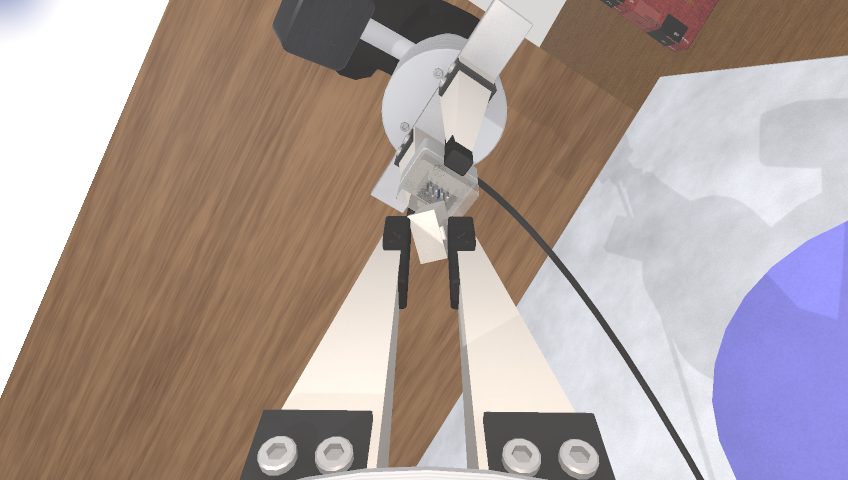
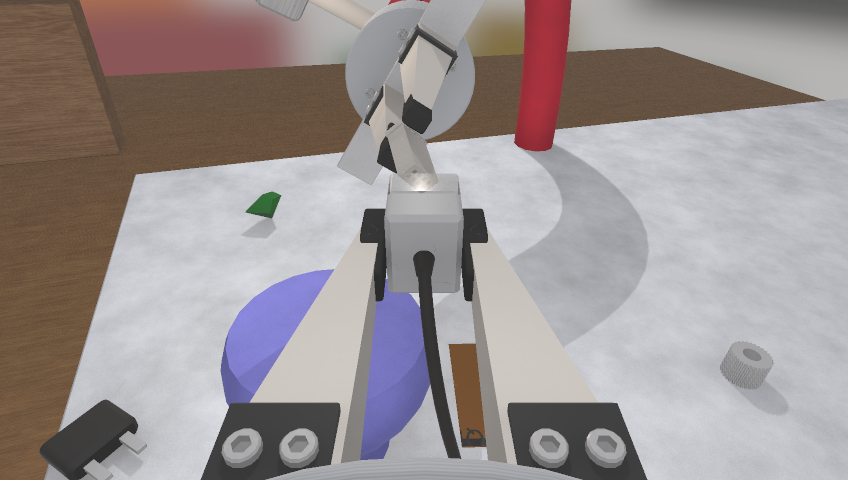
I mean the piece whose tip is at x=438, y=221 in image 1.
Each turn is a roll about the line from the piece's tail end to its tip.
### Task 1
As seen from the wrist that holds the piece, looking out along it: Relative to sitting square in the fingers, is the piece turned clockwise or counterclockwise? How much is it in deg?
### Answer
15.9° counterclockwise
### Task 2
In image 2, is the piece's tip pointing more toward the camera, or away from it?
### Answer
toward
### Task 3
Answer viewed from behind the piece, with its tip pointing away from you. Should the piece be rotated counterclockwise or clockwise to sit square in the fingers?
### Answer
clockwise
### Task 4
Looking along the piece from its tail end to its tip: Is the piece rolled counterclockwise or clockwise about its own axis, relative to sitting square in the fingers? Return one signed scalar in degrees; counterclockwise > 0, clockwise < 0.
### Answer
15.9
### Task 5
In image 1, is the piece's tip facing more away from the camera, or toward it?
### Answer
away
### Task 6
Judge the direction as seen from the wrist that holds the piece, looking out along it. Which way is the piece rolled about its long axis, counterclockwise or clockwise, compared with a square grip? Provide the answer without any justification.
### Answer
counterclockwise
